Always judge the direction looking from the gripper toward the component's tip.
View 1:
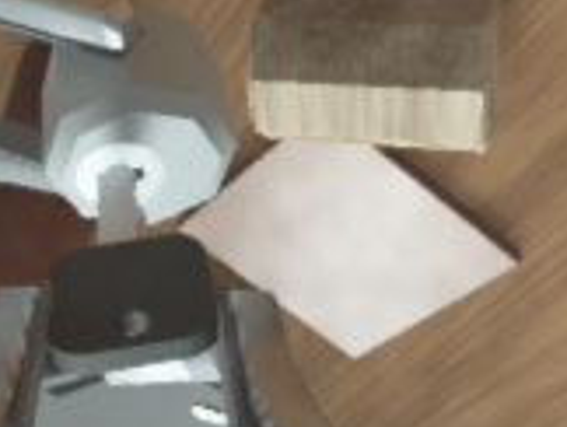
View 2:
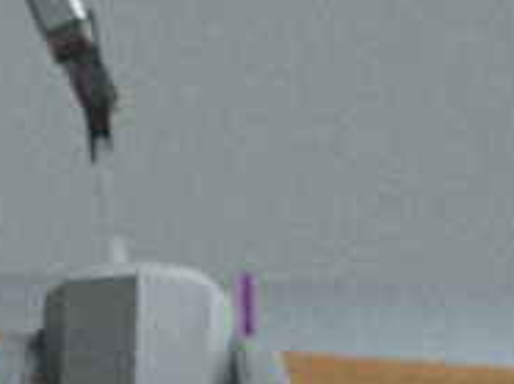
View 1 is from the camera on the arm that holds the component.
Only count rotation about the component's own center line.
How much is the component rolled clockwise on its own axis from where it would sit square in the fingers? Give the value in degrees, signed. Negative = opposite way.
-9.8
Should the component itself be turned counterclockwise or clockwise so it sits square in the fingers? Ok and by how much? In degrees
9.8° clockwise
